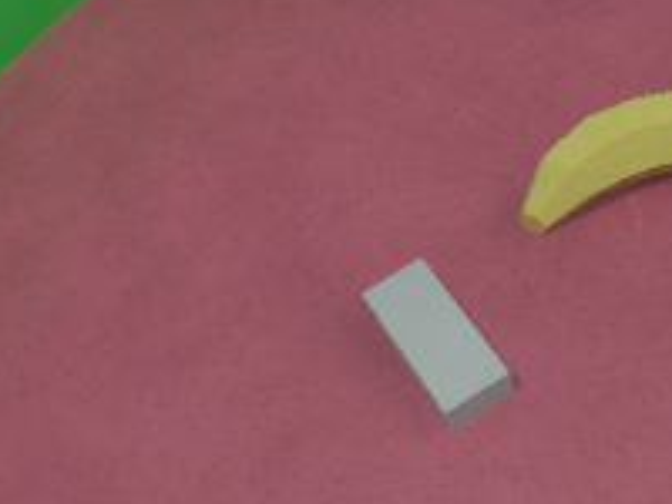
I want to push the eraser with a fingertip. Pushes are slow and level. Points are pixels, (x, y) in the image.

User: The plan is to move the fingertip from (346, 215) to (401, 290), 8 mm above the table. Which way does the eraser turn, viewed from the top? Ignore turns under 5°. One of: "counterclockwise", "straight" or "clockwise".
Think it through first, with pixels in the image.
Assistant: In the image, it goes mostly down.
The center of mass is at (436, 341).
The push's line passes through the center of mass.
Pushing down, through the center of mass, slides it with almost no turn.
Answer: straight
